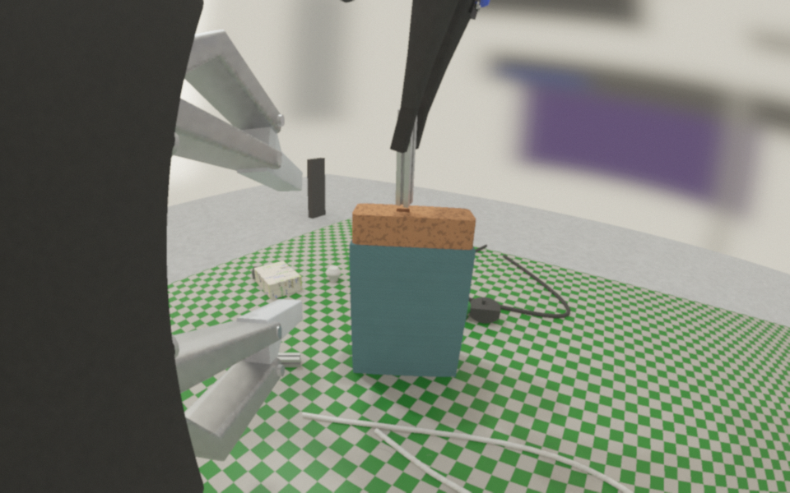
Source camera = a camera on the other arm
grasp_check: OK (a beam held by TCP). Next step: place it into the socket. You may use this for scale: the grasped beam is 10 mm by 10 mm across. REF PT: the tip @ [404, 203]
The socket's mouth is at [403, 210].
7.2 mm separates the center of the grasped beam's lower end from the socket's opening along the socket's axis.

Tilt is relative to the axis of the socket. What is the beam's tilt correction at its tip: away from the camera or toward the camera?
The tip needs 17.2° toward the camera.

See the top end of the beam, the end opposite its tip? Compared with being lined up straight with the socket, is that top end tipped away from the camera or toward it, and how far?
Toward the camera, 17.2 degrees.

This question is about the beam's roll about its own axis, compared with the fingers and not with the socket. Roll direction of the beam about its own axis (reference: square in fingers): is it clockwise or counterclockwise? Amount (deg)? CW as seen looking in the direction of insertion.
Unclear from this view: somewhere between 32.0° clockwise and 3.0° counterclockwise. I'd look again from closer, or from another side.

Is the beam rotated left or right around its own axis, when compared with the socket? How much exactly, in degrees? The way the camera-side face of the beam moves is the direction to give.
Hard to tell from this view: somewhere between 29.0° left and 6.0° right. A closer look or another angle would help.

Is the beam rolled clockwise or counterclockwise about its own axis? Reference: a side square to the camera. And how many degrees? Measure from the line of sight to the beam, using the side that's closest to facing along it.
Can't tell exactly from this view: somewhere between 41.0° clockwise and 6.0° clockwise. I'd look again from closer, or from another side.

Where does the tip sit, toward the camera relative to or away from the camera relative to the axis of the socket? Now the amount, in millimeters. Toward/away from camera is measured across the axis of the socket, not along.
Unclear from this view: probably between 10.0 mm toward and 4.0 mm away. I'd look again from closer, or from another side.

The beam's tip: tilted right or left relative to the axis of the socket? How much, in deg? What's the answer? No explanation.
right, 0.6°
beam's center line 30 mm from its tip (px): [405, 166]
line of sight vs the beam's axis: 59.4°
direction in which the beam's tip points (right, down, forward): [-0.03, 0.79, 0.61]
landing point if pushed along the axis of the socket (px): [403, 212]
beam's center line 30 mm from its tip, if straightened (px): [406, 163]
